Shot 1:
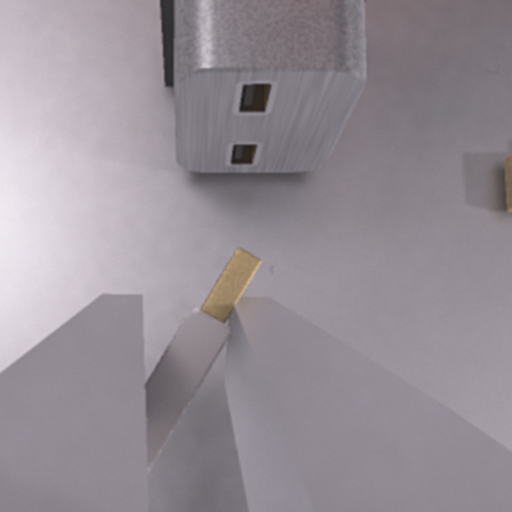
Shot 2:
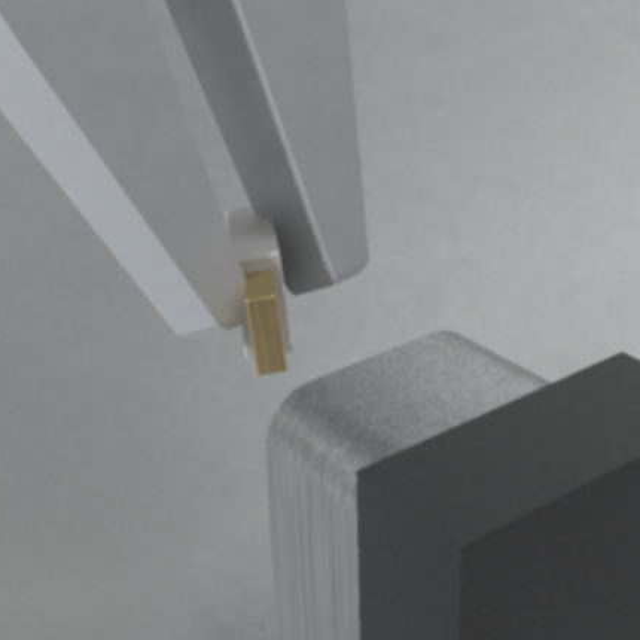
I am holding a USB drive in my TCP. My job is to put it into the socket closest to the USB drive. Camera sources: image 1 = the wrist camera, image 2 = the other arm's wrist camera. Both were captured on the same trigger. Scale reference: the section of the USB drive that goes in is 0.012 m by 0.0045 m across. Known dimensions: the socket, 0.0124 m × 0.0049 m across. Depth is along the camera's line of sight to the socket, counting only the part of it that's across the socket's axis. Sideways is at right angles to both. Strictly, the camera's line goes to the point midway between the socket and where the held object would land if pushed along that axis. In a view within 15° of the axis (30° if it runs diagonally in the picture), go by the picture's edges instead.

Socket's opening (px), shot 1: (254, 98)
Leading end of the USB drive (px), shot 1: (247, 256)
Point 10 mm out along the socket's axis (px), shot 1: (255, 154)
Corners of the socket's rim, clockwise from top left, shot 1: (242, 83), (272, 83), (265, 112), (238, 112)
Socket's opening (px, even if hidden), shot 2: (384, 427)
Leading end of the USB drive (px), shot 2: (266, 336)
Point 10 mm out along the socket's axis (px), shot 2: (335, 395)
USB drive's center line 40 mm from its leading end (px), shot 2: (253, 251)
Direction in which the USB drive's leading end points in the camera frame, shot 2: [0.02, 0.37, -0.93]
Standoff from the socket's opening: 28.1 mm
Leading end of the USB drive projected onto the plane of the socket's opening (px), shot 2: (393, 418)
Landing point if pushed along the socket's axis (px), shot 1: (246, 96)
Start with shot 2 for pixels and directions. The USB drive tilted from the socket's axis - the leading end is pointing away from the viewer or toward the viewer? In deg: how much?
Toward, 27°
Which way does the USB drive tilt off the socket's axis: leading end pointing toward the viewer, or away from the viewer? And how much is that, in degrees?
Toward, 27°
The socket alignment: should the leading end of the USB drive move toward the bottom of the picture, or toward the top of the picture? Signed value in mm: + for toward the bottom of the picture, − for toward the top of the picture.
1.6
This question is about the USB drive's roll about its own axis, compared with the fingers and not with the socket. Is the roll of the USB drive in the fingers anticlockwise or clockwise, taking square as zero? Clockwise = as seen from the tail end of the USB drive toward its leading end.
Anticlockwise
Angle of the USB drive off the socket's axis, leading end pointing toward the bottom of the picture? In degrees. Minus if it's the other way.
16
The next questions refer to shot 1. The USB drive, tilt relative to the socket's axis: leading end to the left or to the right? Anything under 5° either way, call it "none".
Right
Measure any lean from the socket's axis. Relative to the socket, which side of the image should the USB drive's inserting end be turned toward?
Left
